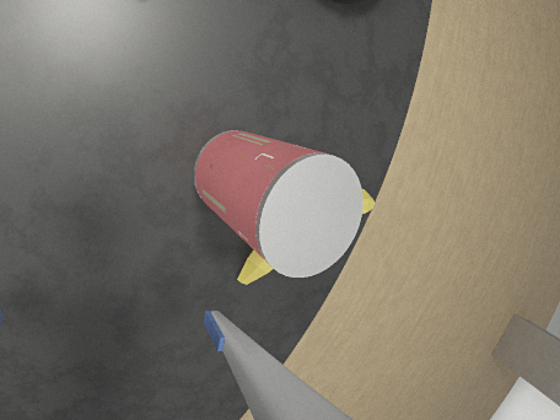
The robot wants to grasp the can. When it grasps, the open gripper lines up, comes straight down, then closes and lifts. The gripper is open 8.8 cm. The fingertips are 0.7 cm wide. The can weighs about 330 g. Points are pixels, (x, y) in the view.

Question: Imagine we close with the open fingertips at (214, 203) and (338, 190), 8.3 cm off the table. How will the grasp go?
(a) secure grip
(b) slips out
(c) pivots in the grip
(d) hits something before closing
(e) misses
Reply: a
